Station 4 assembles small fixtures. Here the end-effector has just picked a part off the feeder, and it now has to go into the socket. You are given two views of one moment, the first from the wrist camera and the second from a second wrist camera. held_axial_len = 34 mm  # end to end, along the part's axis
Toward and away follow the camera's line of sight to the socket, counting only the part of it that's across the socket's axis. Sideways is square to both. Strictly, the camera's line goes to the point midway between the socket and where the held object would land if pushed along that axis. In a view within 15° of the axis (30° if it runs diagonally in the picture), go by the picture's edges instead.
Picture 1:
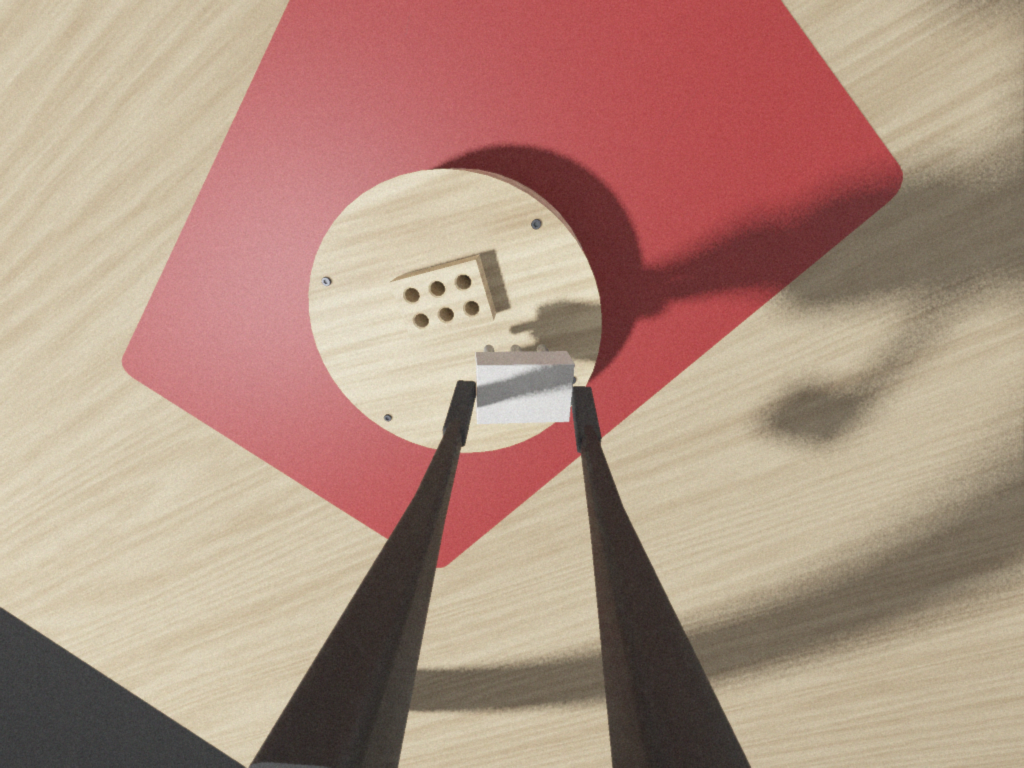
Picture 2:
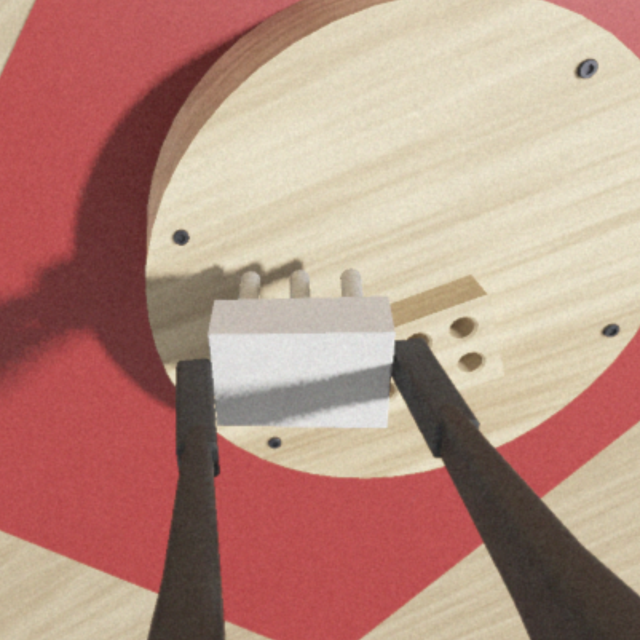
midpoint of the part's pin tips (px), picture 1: [514, 361]
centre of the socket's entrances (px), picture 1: [442, 302]
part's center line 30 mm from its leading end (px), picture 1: [523, 390]
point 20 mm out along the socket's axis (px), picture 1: [431, 316]
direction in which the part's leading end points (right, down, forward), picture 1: [-0.11, -0.42, 0.90]
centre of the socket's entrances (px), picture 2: [422, 362]
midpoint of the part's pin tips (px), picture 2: [300, 299]
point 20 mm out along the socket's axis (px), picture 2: [448, 406]
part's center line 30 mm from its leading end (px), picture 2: [299, 371]
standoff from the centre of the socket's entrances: 3 mm
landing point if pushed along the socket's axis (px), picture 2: [298, 294]
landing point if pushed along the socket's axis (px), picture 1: [515, 359]
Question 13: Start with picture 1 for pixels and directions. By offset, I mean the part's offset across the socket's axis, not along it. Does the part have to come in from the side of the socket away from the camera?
Yes
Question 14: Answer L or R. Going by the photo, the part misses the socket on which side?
R
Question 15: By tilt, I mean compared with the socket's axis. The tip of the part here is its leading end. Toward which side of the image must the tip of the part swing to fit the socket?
Right
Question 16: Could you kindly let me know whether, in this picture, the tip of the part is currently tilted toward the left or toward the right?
The tip is tilted toward the left.
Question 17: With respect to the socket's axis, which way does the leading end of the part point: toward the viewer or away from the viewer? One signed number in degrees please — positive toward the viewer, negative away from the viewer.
-6
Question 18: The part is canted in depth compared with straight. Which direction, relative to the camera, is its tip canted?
Away from the camera
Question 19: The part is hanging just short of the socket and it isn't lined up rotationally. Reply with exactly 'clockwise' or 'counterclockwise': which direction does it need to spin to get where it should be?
counterclockwise
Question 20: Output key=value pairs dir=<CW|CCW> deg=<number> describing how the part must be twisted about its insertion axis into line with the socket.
dir=CCW deg=17
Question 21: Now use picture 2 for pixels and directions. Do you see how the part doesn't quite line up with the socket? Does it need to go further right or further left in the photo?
It needs to go further right.
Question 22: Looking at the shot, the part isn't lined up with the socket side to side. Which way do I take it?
Right
